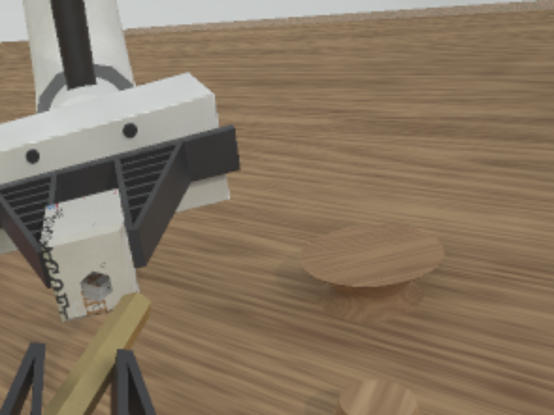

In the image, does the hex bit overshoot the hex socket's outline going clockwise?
Yes.
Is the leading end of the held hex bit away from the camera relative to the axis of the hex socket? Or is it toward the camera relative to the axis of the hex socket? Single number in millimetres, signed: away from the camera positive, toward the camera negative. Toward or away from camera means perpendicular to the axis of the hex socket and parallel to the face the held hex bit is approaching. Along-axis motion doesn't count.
+1.7
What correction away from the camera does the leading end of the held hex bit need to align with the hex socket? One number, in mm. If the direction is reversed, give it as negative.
-1.7
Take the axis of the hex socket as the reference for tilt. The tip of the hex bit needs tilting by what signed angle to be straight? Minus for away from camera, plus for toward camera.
-4°
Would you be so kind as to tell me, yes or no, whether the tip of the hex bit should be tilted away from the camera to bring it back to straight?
Yes
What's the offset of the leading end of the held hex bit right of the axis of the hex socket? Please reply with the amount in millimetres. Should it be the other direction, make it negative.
+8.7
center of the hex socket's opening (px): (96, 286)
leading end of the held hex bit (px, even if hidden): (136, 305)
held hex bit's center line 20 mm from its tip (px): (106, 352)
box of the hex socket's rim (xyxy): [80, 271, 112, 301]
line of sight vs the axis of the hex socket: 22 degrees
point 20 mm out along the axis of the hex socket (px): (97, 322)
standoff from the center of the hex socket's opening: 9.3 mm
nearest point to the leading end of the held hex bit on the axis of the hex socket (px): (97, 302)
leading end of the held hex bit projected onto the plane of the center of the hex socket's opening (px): (134, 289)
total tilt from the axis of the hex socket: 22 degrees
